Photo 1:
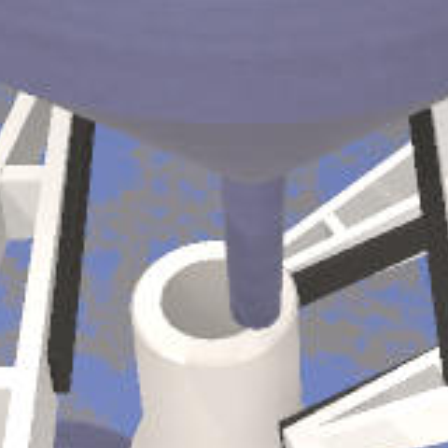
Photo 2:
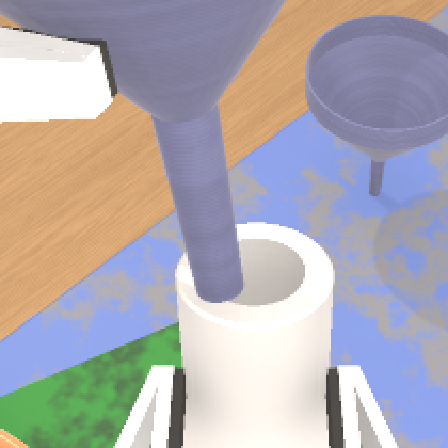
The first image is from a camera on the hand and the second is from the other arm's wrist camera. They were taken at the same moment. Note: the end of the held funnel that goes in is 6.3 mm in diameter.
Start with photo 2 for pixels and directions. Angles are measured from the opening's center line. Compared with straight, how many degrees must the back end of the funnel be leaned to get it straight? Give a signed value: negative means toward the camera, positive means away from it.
-1.9°
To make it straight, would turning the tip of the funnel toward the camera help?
No
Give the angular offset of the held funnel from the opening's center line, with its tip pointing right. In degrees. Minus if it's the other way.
6.6
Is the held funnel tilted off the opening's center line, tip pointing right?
yes
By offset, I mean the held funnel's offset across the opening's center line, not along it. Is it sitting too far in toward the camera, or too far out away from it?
Too far in toward the camera
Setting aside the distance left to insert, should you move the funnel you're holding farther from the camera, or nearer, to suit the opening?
Farther
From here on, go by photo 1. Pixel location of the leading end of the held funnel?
(255, 308)
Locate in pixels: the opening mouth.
(214, 298)
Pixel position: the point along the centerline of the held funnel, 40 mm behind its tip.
(249, 9)
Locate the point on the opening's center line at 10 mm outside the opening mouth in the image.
(208, 225)
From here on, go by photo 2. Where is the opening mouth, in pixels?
(254, 270)
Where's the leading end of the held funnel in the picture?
(220, 286)
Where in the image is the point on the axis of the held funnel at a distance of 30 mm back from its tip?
(168, 25)
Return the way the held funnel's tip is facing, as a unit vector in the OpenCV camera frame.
[0.13, 0.74, 0.66]
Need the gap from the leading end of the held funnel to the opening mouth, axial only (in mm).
0.5 mm
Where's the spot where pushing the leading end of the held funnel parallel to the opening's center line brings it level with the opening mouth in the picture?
(220, 289)
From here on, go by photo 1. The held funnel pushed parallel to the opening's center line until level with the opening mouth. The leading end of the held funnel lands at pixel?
(255, 311)
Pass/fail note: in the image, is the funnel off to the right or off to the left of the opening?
Off to the right
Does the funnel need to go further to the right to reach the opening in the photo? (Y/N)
N
